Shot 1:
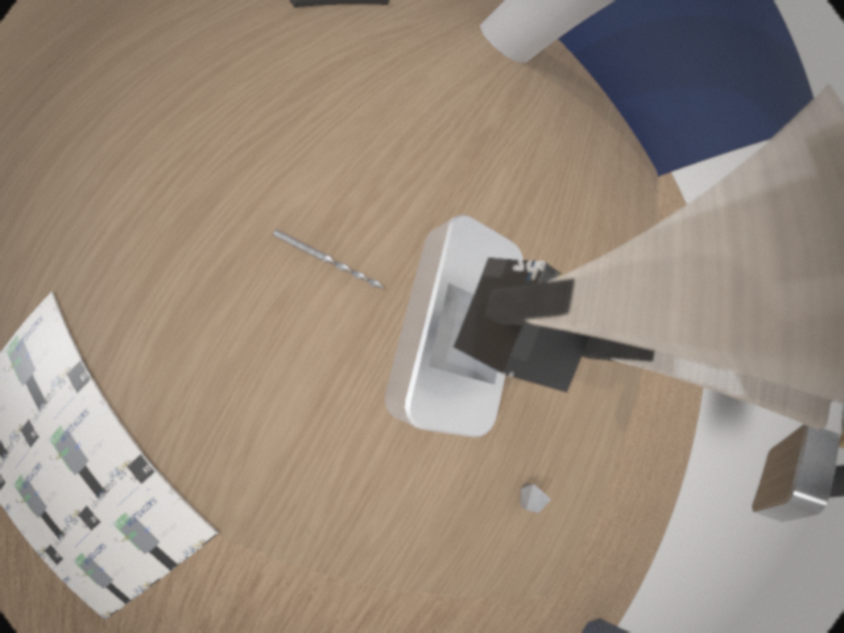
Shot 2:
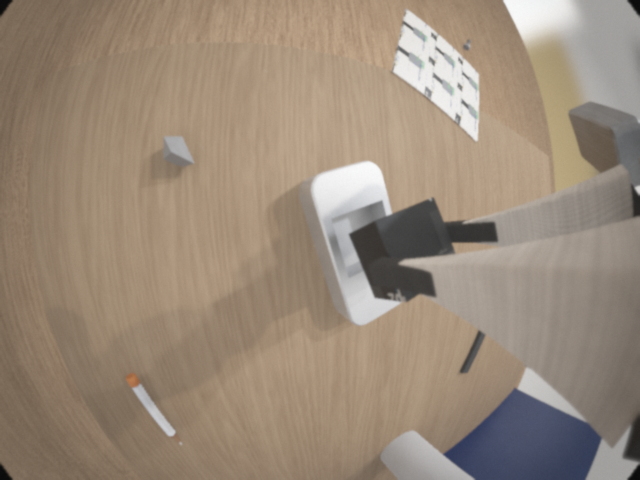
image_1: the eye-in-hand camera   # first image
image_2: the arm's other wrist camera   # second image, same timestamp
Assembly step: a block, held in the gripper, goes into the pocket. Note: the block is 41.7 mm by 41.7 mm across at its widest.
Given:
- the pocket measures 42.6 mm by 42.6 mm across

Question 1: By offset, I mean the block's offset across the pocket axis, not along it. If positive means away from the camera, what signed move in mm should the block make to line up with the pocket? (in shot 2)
-4.7 mm
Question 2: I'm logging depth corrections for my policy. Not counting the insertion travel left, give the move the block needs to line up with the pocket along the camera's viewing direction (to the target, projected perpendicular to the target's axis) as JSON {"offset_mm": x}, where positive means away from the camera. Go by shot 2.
{"offset_mm": -4.7}
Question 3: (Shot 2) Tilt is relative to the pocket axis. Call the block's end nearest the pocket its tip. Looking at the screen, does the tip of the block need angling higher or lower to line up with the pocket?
Higher
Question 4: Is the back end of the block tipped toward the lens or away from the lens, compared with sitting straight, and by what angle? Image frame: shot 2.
Toward the lens, 10.9°
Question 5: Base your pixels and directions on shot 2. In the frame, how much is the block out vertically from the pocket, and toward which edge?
6.6 mm, toward the bottom edge
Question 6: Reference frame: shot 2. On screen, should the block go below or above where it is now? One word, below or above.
above
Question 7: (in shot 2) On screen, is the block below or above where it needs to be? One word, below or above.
below
